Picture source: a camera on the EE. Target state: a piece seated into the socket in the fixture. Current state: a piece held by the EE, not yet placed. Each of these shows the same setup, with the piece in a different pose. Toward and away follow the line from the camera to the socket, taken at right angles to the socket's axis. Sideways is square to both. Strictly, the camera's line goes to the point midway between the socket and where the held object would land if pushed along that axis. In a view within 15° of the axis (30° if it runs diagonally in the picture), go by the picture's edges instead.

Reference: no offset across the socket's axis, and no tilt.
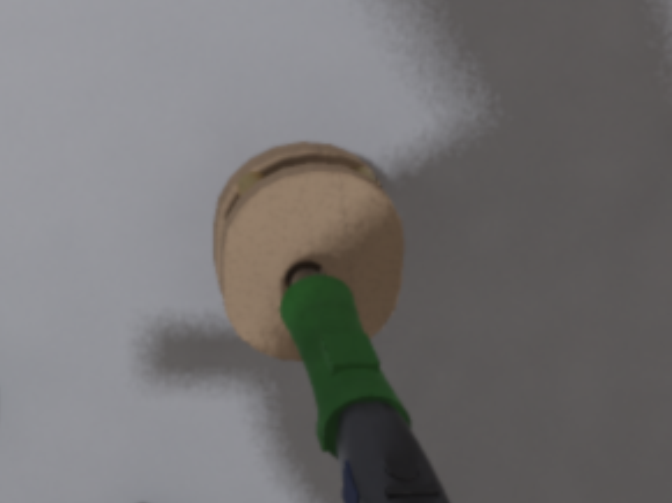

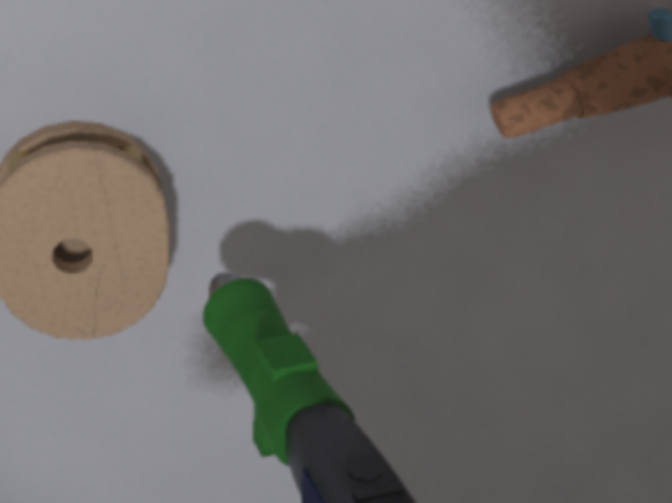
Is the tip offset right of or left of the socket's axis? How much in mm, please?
20.7 mm right
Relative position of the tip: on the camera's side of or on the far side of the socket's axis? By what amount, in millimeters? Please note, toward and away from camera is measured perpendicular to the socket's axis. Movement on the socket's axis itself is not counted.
6.0 mm to the far side
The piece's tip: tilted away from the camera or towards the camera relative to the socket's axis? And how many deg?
2° towards
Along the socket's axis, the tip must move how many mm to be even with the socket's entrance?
3.3 mm

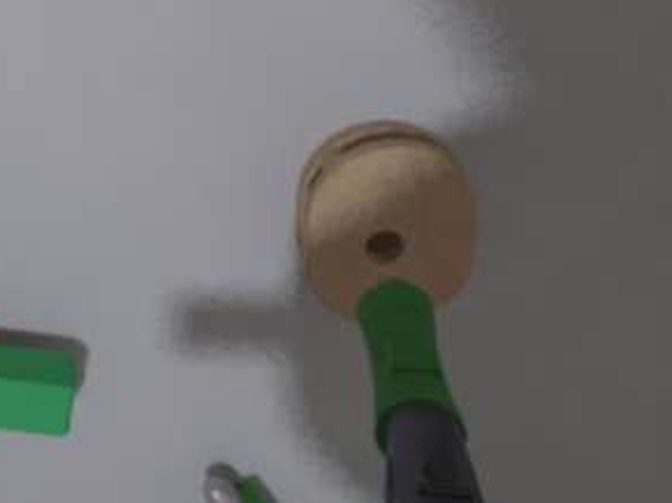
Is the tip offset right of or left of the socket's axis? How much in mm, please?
1.8 mm left
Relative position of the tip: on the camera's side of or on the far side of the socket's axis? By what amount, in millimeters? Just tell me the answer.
1.9 mm to the camera's side
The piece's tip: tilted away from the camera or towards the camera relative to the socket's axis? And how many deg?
5° away
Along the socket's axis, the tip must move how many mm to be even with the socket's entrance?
11.5 mm

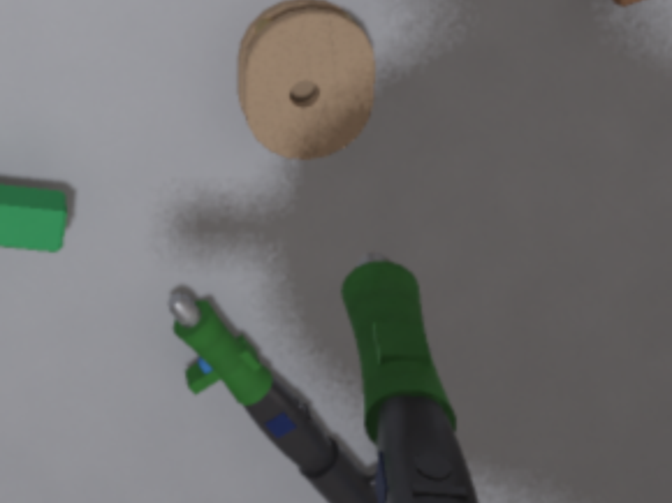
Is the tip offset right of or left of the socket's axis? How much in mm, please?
3.2 mm left
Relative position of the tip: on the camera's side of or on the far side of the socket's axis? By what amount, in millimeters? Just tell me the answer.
4.8 mm to the camera's side
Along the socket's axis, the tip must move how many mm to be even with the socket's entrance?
62.9 mm
